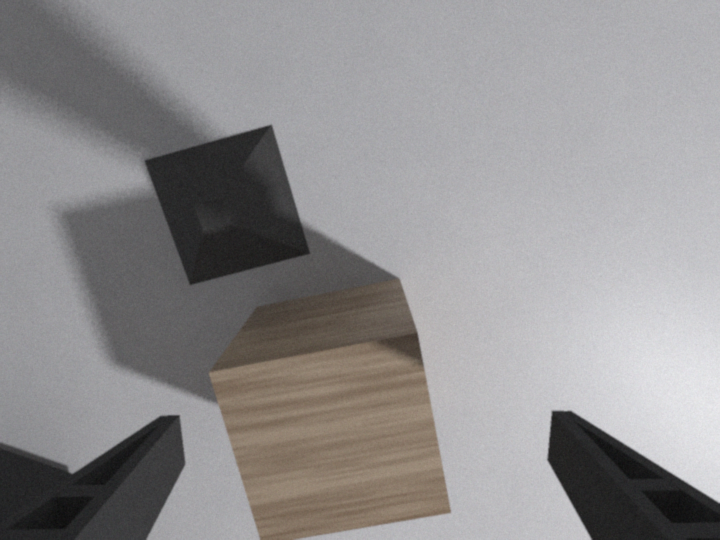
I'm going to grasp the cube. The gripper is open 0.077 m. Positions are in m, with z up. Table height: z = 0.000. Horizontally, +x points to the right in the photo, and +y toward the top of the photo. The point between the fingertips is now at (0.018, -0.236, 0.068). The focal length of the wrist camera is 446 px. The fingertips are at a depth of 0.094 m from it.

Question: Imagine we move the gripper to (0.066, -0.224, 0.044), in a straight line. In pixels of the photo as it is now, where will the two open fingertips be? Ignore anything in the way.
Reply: (398, 342) and (701, 338)

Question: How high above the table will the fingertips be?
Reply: 0.044 m

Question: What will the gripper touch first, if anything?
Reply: The cube
